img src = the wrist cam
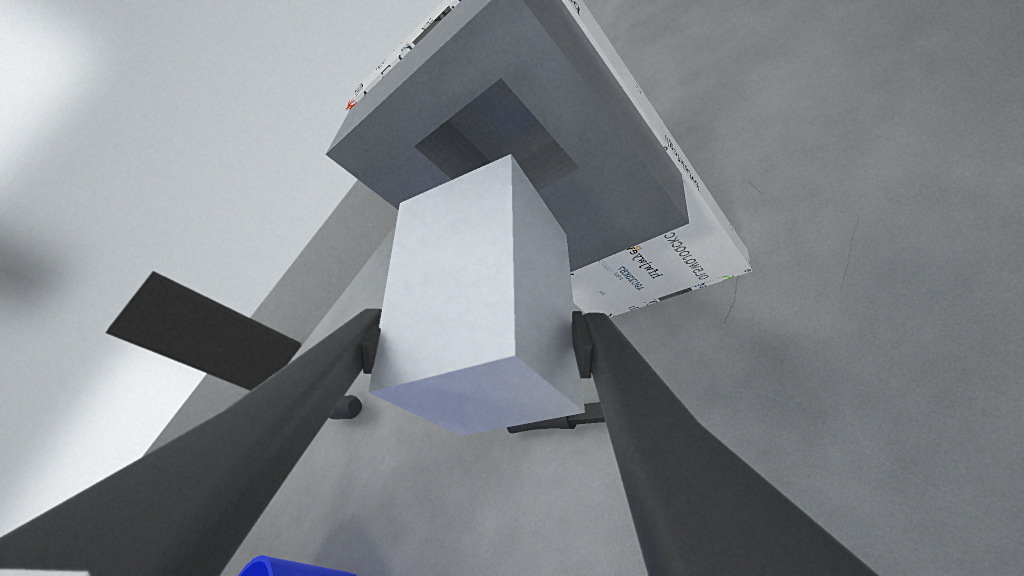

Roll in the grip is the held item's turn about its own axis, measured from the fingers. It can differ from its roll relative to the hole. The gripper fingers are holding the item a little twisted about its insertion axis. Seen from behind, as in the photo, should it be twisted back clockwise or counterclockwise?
Clockwise

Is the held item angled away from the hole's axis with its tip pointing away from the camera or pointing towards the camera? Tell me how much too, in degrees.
Towards, 1°

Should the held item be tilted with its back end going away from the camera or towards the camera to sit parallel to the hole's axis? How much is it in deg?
Towards, 1°

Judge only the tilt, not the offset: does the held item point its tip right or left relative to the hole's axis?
Left

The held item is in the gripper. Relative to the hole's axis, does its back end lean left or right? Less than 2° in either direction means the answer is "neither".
Right

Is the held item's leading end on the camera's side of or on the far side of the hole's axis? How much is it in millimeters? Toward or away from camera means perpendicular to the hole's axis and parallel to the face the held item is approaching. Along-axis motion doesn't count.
Far side, 5.2 mm

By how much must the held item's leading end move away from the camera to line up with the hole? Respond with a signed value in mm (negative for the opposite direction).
-5.2

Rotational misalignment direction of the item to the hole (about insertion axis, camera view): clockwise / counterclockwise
clockwise

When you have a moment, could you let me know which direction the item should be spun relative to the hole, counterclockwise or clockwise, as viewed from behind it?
Counterclockwise
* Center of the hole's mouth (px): (496, 157)
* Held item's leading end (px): (486, 219)
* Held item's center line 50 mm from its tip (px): (483, 392)
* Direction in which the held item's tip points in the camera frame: [-0.01, -0.83, 0.56]
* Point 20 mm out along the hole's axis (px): (486, 204)
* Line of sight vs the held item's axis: 47°
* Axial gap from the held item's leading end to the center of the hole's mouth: 20.4 mm
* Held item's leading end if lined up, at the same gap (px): (486, 205)
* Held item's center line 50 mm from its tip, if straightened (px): (452, 387)
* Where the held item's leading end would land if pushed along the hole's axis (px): (496, 171)
